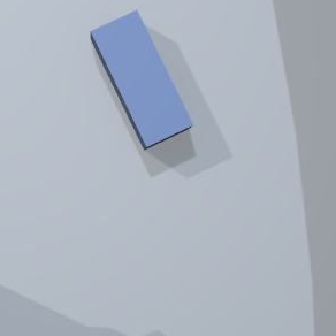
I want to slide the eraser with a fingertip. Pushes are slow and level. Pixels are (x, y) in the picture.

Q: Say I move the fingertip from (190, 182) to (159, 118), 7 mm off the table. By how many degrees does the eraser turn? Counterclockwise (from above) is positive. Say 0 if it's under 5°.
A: 0
